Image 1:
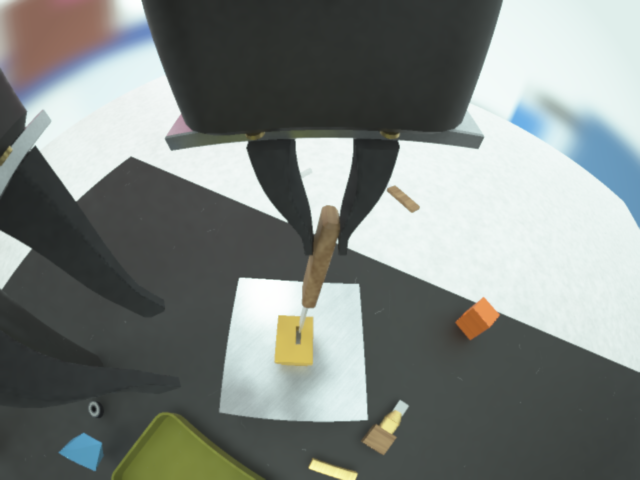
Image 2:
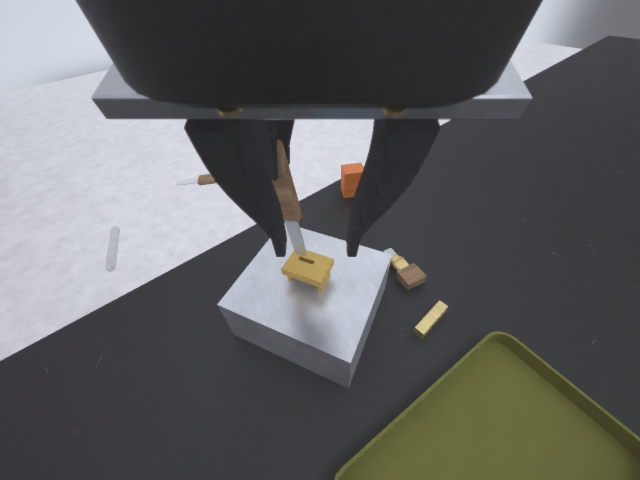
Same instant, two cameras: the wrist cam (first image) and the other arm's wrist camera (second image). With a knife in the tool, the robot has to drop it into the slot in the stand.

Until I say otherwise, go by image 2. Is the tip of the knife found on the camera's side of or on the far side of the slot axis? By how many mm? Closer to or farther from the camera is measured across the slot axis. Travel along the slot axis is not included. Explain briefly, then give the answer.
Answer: Image 2: tip at (301, 255), slot at (306, 260)
Image 1: tip at (299, 327), slot at (298, 335)
Let g be the gap along the axis, d the offset away from image 2's camera, and s the offset to the right in image 2
s ≈ -3.6 mm
In image 2 it looks 4.9 mm out along the axis: 0.64 g + 0.77 d + 0.01 s = 4.9
In image 1 it looks 1.3 mm across the axis (right is positive): 0.88 d + 0.48 s = 1.3
Solving: g = 3.6 mm, d = 3.4 mm
Answer: Far side, 3.4 mm

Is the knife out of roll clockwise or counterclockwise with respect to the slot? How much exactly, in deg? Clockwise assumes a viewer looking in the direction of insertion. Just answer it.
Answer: 0°

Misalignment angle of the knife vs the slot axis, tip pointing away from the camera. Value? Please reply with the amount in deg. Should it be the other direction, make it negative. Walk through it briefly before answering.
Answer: Tip at (301, 255)
50 mm back along its center line: (285, 203)
If it were straight, that would be at (295, 210)
The difference has a component of 10.7 px away from the camera
At about 0.84 px/mm, that's 10.7 / 0.84 = 12.7 mm
Its upper end leans asin(12.7 / 50) = 15° that way, so its tip points towards the camera
Answer: -15

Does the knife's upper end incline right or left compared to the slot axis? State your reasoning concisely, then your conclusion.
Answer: Tip at (301, 255)
50 mm back along its center line: (285, 203)
If it were straight, that would be at (295, 210)
The difference has a component of 8.6 px left
At about 1.33 px/mm, that's 8.6 / 1.33 = 6.5 mm
Its upper end leans asin(6.5 / 50) = 7° that way, so its tip points right
Answer: Left

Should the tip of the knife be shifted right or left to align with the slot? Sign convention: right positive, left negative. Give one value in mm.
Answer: +3.6

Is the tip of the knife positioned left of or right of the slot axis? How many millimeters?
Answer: Left, 3.6 mm

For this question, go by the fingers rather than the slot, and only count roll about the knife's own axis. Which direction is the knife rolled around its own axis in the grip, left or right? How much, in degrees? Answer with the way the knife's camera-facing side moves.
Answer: Right, 3°
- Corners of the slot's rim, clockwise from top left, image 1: (296, 326), (301, 326), (300, 344), (295, 344)
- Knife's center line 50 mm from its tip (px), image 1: (312, 281)
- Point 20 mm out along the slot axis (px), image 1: (298, 326)
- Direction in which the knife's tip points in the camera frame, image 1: [-0.23, 0.79, 0.57]
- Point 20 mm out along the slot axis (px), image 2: (304, 244)
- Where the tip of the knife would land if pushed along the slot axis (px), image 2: (301, 257)
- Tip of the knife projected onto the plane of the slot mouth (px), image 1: (299, 329)
